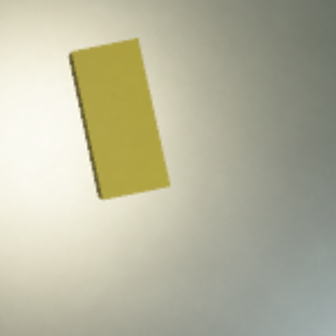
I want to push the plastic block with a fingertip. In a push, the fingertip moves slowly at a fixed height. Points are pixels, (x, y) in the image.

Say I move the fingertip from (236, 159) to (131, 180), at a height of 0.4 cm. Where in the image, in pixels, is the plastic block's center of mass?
(117, 119)

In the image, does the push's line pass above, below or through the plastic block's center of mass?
Below it

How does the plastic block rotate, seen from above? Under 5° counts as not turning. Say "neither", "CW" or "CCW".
CW
